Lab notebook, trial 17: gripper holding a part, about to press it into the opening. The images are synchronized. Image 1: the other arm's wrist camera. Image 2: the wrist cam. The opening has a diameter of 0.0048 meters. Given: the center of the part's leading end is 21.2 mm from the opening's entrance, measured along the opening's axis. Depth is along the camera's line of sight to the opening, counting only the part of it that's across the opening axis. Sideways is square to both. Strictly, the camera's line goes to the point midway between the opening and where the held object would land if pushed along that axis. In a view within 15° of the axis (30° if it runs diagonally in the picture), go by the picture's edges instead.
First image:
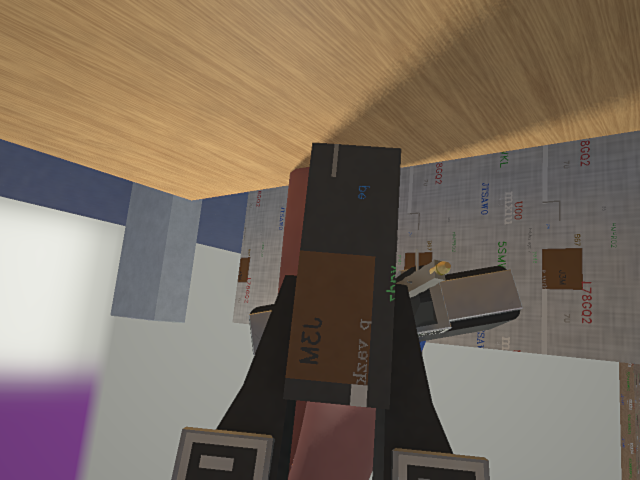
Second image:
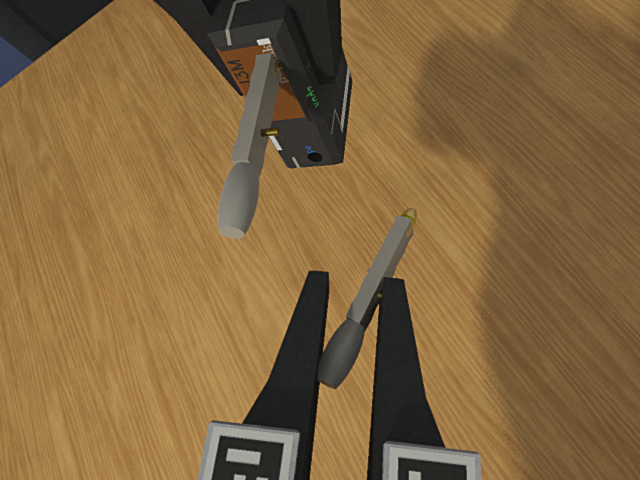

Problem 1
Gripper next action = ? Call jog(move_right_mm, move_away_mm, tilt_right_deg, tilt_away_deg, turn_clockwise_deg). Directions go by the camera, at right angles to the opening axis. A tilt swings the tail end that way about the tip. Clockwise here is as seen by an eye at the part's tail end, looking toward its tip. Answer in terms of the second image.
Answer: jog(-28.8, 9.1, 21, 1, 0)
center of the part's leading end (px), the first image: (447, 265)
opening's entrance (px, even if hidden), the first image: (358, 233)
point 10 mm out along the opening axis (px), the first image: (357, 244)
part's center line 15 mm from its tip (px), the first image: (424, 278)
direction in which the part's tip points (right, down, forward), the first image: [0.33, -0.36, -0.87]
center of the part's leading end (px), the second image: (412, 210)
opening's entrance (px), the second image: (315, 157)
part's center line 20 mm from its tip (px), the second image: (381, 272)
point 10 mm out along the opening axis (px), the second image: (311, 184)
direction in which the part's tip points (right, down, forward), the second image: [0.46, -0.80, 0.39]
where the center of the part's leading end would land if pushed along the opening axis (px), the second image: (414, 146)
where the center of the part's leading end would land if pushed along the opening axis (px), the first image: (465, 245)

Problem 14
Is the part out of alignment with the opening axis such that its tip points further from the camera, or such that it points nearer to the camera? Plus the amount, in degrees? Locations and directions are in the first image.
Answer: 14° further
